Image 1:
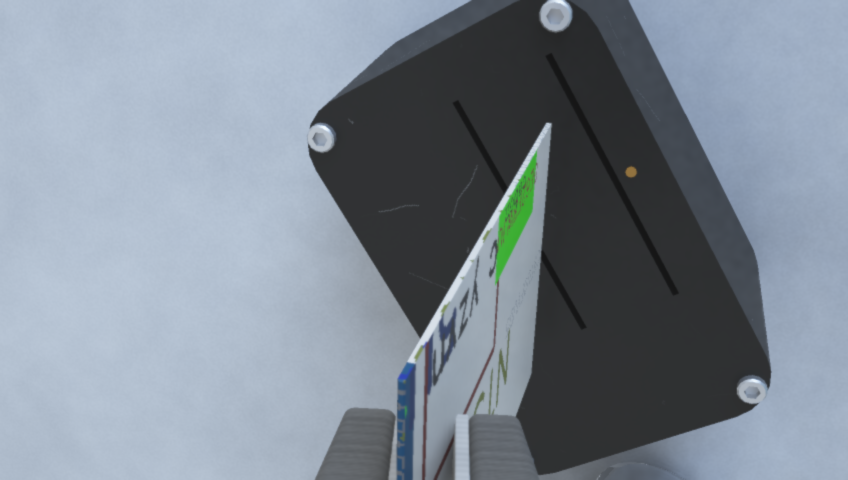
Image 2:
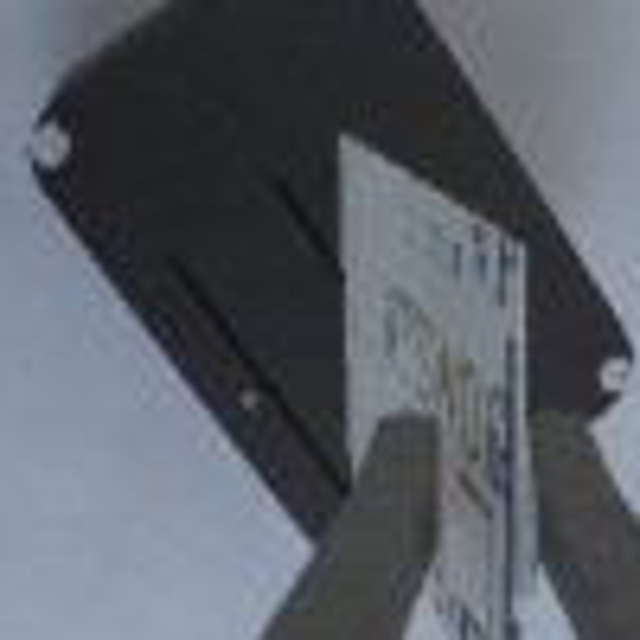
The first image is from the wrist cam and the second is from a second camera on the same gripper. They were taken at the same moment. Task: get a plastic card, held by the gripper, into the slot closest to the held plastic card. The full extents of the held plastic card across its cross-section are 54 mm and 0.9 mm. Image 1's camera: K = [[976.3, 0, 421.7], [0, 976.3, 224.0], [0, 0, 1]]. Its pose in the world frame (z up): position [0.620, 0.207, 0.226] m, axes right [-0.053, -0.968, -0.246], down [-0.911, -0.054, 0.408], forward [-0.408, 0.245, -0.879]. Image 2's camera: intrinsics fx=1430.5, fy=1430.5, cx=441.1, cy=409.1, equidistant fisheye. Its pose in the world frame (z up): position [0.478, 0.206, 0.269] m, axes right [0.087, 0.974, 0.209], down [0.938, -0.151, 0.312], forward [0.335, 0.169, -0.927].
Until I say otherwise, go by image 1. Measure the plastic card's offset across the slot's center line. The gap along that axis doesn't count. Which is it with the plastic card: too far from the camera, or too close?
Too far from the camera, 2.4 mm.
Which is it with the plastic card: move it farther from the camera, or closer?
Move it closer to the camera, 2.4 mm.
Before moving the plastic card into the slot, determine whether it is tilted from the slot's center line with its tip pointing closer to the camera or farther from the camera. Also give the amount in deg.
Closer, 1 deg
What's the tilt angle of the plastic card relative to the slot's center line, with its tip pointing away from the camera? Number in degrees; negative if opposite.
-1
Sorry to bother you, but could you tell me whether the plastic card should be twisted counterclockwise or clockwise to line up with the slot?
Counterclockwise
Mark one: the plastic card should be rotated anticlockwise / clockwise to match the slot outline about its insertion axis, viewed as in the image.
anticlockwise
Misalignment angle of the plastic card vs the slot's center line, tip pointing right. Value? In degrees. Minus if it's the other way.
3
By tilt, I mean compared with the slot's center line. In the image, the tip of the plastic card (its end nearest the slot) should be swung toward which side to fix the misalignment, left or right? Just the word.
left
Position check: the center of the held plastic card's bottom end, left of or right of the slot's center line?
Right
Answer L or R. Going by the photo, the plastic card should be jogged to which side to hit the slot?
L
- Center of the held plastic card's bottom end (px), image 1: [538, 255]
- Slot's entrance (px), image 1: [521, 218]
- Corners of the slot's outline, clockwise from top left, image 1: [454, 107], [460, 104], [584, 323], [578, 325]
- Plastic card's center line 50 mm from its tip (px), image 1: [474, 400]
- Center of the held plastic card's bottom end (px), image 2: [347, 307]
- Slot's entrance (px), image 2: [370, 315]
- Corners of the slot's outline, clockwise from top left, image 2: [275, 186], [282, 181], [459, 435], [452, 440]
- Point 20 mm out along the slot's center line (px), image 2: [392, 349]
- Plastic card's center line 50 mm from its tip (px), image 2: [428, 405]
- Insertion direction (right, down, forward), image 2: [-0.21, -0.31, 0.93]
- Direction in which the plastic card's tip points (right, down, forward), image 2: [-0.26, -0.30, 0.92]
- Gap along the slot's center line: 7.9 mm
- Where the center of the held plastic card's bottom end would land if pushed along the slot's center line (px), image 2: [340, 295]
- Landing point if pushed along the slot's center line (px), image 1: [544, 238]
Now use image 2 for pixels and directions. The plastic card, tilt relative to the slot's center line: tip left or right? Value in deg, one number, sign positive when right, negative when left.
-3
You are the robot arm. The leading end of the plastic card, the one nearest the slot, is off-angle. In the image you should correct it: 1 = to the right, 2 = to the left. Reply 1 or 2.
1
